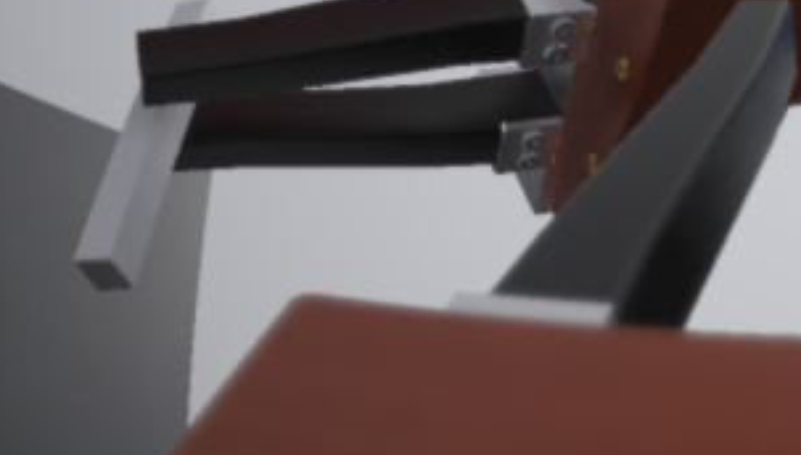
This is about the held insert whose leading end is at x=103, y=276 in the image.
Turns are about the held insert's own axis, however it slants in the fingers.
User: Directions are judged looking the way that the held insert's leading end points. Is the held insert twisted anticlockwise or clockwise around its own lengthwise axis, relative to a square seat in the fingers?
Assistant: Clockwise
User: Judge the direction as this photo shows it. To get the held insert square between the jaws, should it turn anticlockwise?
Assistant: No
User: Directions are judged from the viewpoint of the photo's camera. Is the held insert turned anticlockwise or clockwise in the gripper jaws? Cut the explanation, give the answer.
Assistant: Anticlockwise
